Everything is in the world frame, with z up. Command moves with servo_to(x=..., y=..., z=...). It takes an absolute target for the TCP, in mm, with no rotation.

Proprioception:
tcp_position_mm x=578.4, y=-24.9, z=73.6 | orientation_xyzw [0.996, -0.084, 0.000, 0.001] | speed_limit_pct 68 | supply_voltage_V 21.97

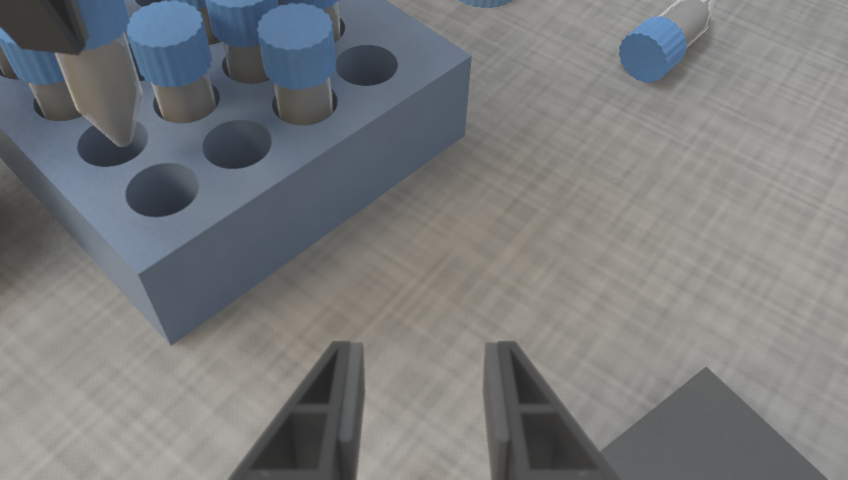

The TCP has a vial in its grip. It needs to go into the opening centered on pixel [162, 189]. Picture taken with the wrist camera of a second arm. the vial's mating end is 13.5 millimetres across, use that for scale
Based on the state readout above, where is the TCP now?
x=578.4, y=-24.9, z=73.6

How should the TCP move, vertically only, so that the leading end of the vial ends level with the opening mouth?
servo_to(x=578.4, y=-24.9, z=63.6)
